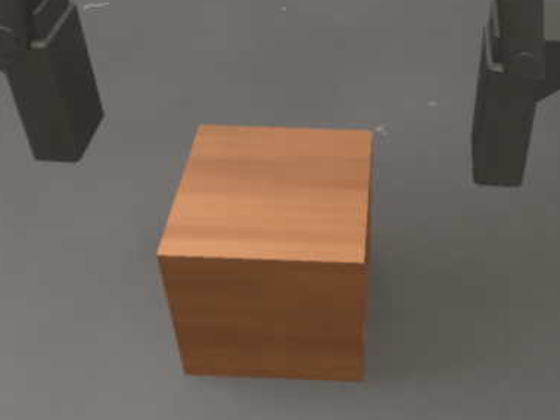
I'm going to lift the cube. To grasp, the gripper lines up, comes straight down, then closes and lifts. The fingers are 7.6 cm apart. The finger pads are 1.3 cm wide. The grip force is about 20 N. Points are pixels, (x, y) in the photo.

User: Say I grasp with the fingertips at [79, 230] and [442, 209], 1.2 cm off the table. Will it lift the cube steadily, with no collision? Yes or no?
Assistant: Yes
